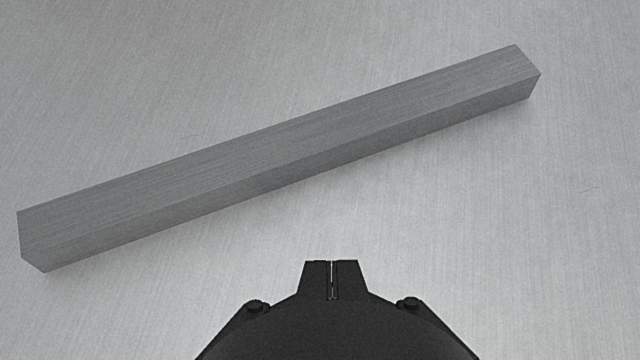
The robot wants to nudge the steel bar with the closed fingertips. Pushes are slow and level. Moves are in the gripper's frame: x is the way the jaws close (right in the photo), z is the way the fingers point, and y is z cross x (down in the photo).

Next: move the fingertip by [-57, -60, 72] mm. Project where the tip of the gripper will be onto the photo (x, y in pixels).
[195, 70]

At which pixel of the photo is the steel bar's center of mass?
[299, 148]

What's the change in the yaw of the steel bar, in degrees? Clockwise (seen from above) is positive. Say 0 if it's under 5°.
34
